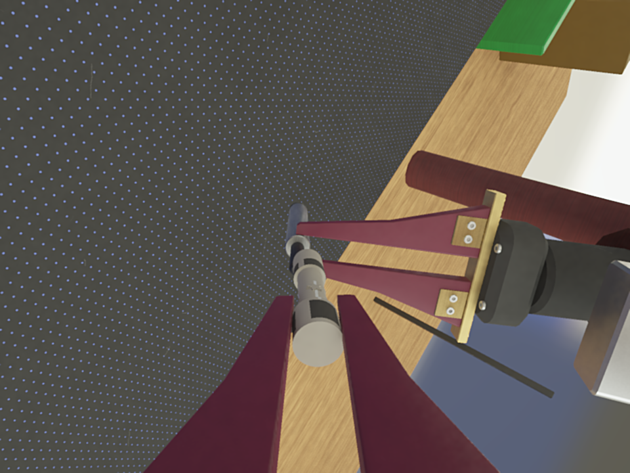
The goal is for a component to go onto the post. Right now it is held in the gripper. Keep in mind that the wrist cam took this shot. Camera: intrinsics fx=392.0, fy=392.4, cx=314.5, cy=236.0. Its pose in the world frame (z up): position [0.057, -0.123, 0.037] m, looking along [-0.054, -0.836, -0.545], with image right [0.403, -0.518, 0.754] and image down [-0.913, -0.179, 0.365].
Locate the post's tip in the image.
[297, 269]
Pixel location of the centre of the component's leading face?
[307, 262]
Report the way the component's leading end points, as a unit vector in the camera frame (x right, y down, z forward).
[-0.07, -0.30, 0.95]
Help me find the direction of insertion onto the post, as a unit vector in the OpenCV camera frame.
[-0.04, -0.28, 0.96]
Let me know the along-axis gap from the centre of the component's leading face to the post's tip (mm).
0.9 mm
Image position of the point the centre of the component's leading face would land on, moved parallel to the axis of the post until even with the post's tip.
[307, 261]
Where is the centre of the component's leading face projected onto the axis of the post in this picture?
[297, 270]
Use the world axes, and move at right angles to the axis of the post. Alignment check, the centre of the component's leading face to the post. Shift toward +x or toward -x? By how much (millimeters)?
-x, 5.6 mm
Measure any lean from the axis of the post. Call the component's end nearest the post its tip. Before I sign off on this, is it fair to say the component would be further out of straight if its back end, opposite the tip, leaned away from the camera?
Yes
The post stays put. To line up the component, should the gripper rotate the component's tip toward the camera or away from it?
Rotate the tip 1.6° away from the camera.
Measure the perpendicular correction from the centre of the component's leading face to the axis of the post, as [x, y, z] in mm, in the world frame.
[-5.6, 1.2, -2.9]
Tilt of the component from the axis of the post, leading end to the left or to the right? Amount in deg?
Left, 1.8°
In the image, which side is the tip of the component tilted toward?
Left
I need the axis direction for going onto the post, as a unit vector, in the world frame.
[0.19, -0.73, -0.65]
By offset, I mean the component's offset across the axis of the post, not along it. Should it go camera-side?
No.
